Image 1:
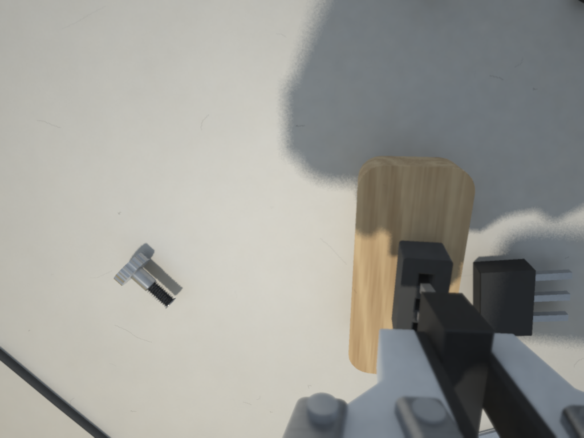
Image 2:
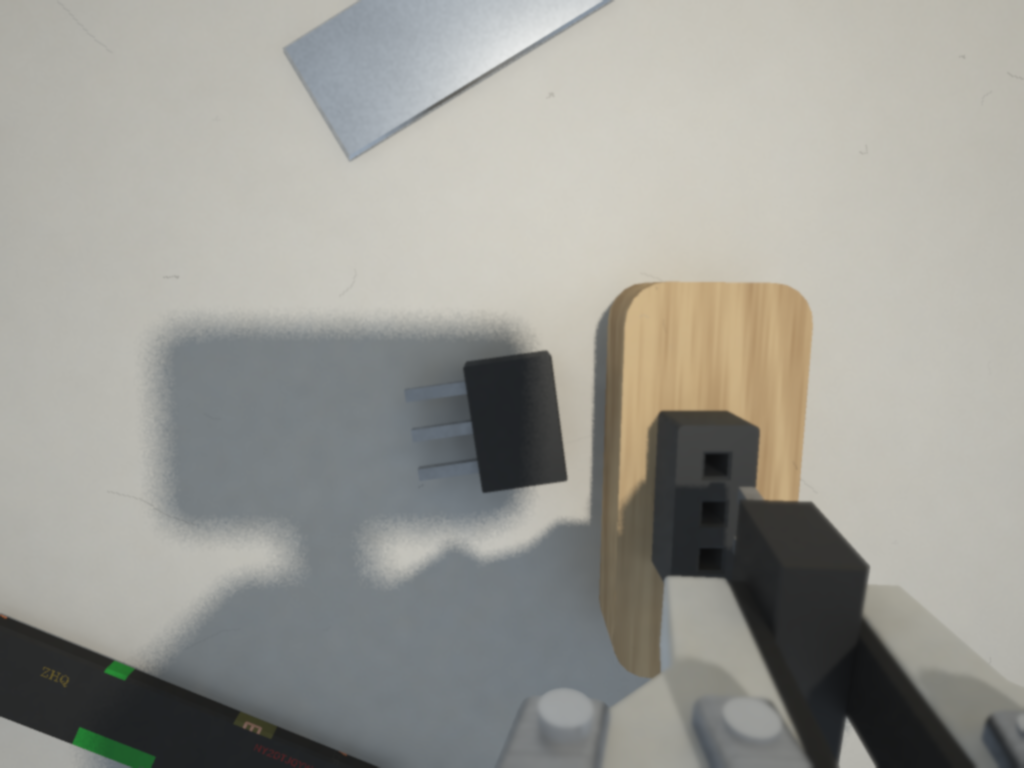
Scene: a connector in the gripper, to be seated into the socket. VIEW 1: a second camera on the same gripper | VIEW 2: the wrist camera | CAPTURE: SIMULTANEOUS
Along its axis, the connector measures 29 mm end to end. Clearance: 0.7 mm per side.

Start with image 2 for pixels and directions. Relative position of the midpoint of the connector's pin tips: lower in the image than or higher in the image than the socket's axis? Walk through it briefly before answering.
Leading end at (741, 544), socket at (714, 513)
Gap along the axis ≈ 8.3 mm
Pushed straight in, it lands at (722, 524)
Its miss has a component of 10.9 px down in the image
Scale that way ≈ 5.88 px/mm
Offset = 10.9 / 5.88 = 1.9 mm
Final answer: Lower
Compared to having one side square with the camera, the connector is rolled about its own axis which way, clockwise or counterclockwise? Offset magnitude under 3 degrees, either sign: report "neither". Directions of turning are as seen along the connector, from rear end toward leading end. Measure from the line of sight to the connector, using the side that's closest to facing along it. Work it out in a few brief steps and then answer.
Across its leading end, its midline runs from (733, 543) to (749, 544)
Square to the camera, that would run from (733, 547) to (748, 540)
So it's rolled about 31° clockwise
Final answer: Clockwise
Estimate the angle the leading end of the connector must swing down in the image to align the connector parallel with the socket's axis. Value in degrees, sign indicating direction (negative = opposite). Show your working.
Leading end at (741, 544)
20 mm back along its center line: (784, 621)
If it were straight, that would be at (802, 608)
The difference has a component of 13.8 px down in the image
At about 7.75 px/mm, that's 13.8 / 7.75 = 1.8 mm
Its rear end leans asin(1.8 / 20) = 5° that way, so its leading end points up in the image
Final answer: 5
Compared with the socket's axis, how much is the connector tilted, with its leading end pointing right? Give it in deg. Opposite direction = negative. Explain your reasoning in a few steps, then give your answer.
Leading end at (741, 544)
20 mm back along its center line: (784, 621)
If it were straight, that would be at (802, 608)
The difference has a component of 16.4 px left
At about 8.17 px/mm, that's 16.4 / 8.17 = 2.0 mm
Its rear end leans asin(2.0 / 20) = 6° that way, so its leading end points right
Final answer: 6
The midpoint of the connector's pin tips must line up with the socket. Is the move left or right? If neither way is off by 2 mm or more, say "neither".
neither
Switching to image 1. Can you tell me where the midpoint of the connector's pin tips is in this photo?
(422, 315)
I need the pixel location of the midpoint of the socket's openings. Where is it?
(422, 305)
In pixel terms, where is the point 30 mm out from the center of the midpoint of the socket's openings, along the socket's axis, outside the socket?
(443, 381)
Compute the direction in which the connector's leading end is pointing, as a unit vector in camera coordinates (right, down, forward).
[0.06, -0.25, 0.97]
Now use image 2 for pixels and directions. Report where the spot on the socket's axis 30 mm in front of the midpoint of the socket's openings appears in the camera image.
(798, 601)
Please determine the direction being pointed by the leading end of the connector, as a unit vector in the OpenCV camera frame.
[0.06, -0.25, 0.97]
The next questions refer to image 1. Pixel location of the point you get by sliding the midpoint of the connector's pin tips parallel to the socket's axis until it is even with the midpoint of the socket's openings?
(417, 299)
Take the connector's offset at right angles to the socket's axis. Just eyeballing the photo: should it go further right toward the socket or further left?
It should go further right.
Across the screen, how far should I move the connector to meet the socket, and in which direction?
0.8 mm to the right
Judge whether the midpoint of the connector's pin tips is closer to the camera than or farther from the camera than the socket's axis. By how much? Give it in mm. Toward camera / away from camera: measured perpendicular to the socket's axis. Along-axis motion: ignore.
Closer, 2.2 mm
